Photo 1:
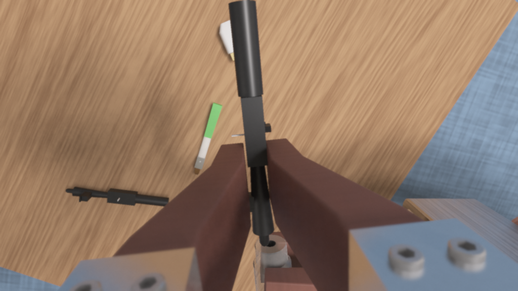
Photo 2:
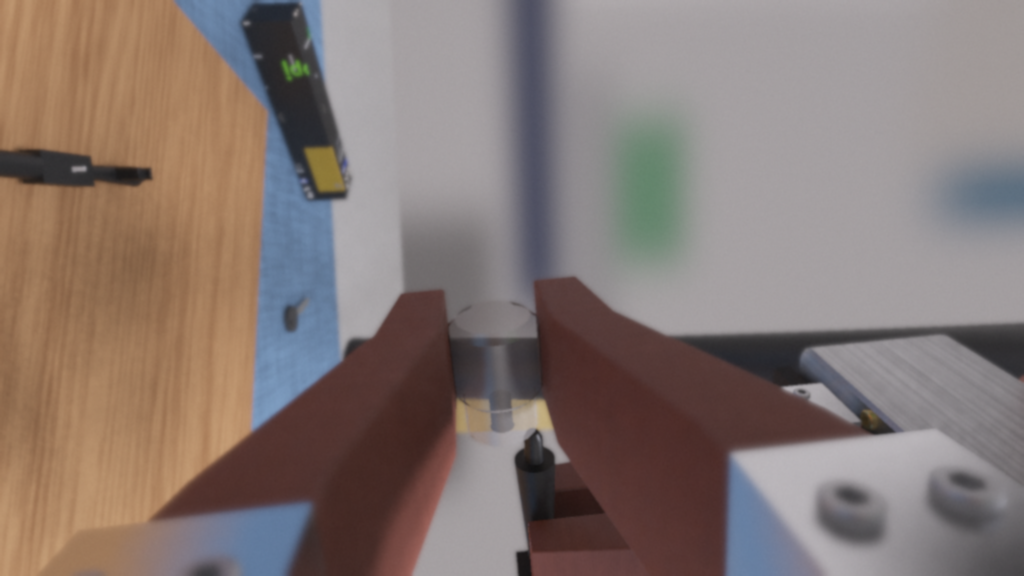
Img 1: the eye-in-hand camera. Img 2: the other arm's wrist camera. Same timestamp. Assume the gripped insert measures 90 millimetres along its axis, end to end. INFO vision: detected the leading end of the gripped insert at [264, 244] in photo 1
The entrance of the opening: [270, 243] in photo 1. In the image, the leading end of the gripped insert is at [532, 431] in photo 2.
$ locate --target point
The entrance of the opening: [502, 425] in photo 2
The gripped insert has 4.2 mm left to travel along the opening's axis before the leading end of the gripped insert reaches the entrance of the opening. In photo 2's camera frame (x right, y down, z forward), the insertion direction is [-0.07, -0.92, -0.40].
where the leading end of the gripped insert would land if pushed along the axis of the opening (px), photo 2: [531, 414]
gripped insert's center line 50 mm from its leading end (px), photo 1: [253, 124]
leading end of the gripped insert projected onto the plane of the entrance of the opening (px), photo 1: [265, 253]
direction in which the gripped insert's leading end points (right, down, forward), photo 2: [-0.07, -0.92, -0.40]
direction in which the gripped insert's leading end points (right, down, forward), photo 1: [0.09, 0.95, 0.29]
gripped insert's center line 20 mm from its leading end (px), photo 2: [537, 507]
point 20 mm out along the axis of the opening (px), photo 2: [509, 503]
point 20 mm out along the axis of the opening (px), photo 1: [266, 201]

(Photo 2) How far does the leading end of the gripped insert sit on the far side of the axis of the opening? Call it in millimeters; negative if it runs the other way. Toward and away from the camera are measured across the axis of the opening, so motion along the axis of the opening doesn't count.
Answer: 2.9

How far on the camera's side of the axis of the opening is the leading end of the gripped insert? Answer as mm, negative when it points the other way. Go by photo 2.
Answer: -2.9
